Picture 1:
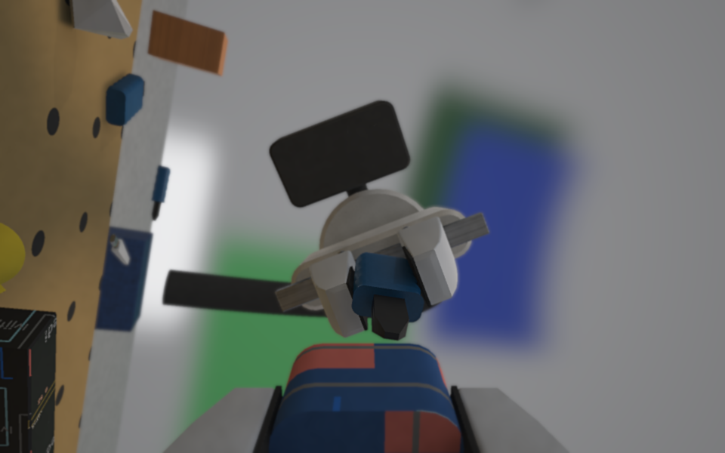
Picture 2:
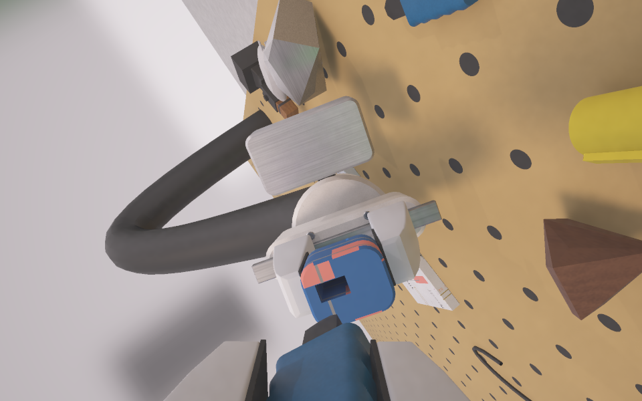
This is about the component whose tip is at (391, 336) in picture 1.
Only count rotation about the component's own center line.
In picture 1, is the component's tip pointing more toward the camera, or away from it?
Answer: toward
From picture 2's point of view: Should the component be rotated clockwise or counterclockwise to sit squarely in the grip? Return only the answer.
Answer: clockwise
